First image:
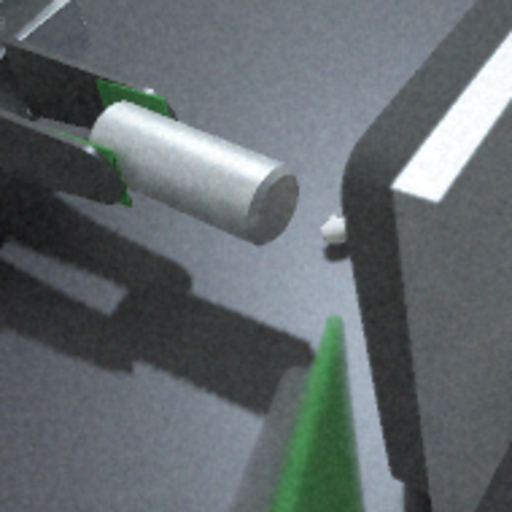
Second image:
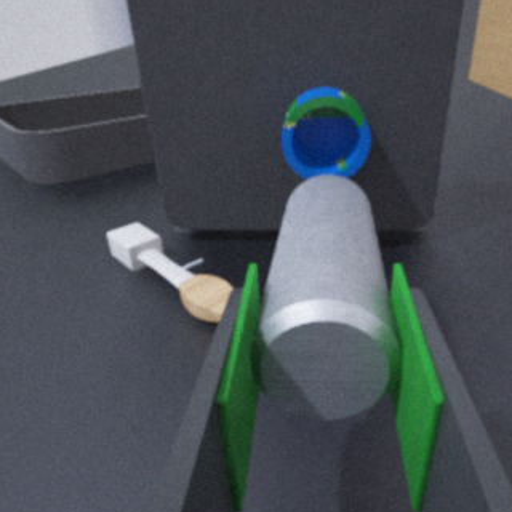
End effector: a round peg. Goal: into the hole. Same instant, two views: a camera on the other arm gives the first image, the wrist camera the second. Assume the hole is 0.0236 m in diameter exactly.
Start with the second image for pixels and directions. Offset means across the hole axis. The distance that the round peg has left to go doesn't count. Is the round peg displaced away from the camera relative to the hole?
Yes

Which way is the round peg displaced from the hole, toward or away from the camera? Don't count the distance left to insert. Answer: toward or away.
away

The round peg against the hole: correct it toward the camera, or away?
toward the camera

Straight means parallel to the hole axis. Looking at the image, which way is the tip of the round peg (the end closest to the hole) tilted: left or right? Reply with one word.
right

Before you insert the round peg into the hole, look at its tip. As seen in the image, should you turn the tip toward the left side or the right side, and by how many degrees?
The left side, 2 degrees

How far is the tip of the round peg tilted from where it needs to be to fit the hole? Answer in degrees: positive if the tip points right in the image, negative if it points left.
+2°

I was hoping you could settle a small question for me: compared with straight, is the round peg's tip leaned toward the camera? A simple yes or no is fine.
No

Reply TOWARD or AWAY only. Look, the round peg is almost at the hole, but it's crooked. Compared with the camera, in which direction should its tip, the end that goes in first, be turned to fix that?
TOWARD
